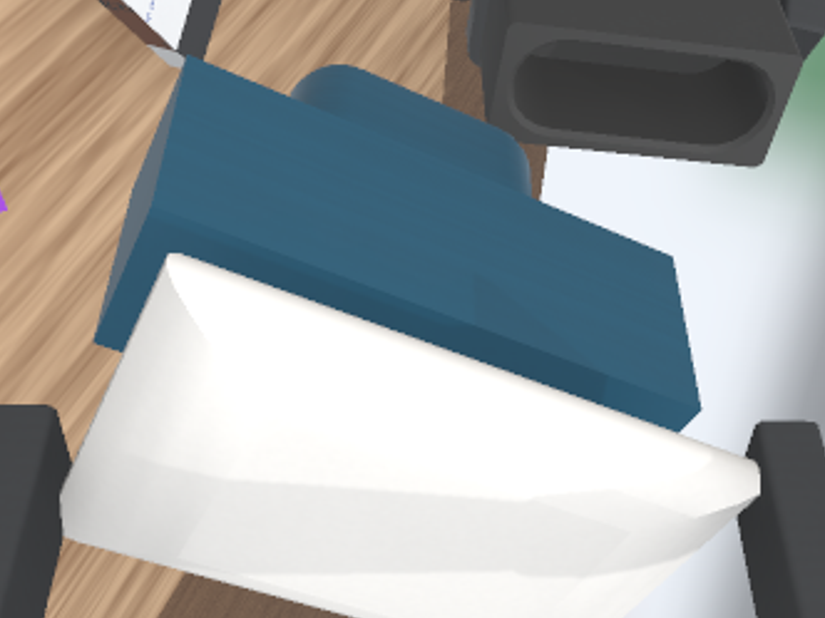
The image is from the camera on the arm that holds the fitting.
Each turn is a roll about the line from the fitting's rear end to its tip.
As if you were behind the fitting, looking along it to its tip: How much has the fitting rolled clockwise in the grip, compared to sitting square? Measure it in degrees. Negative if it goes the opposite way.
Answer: 25
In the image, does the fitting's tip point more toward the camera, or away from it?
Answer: Away
